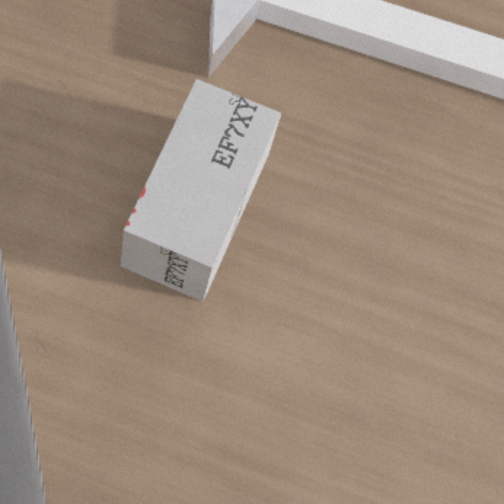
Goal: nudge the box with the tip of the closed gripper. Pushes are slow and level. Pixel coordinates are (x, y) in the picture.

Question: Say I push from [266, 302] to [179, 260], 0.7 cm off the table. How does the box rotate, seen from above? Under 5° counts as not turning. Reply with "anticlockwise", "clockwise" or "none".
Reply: clockwise
